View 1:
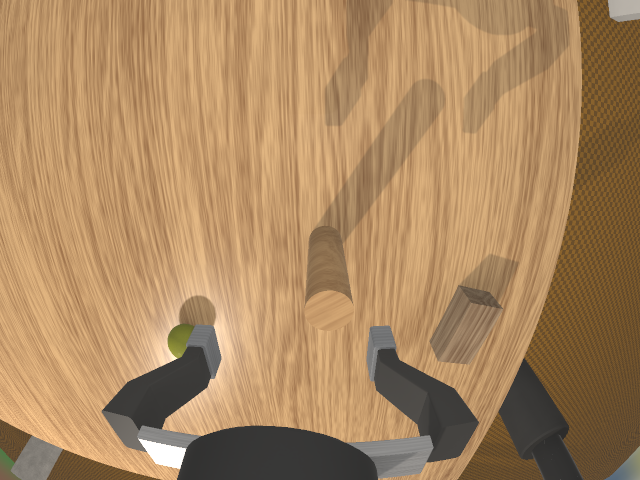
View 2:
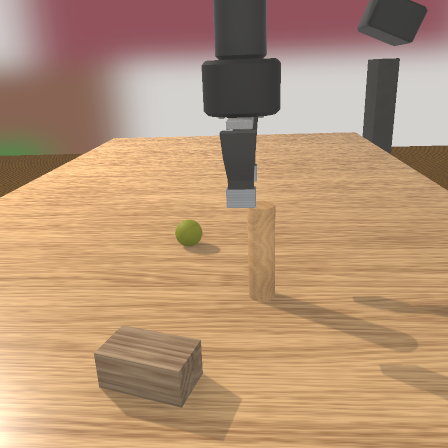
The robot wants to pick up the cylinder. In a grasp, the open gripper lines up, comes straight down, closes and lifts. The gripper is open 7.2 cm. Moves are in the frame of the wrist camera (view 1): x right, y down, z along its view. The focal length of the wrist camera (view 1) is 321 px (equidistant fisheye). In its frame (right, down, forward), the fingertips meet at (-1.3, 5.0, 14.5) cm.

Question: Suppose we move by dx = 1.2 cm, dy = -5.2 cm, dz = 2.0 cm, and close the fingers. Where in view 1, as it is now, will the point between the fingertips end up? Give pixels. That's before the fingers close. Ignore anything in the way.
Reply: (318, 235)

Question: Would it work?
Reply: No.
